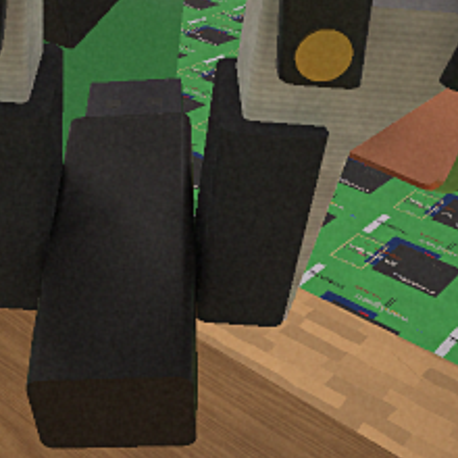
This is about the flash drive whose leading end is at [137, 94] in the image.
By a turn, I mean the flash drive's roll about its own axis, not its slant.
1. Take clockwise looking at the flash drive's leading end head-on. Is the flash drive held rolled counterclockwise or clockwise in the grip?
clockwise

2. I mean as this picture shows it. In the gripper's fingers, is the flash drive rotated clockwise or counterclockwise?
counterclockwise
